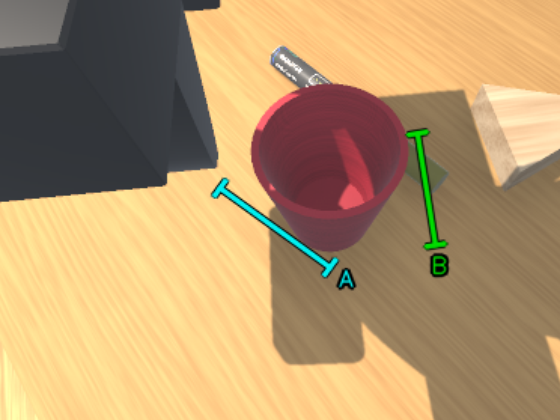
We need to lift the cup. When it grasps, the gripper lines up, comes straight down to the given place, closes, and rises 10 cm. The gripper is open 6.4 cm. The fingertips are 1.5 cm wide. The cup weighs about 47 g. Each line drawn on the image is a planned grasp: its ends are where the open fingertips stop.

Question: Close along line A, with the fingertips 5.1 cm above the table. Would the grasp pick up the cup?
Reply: No
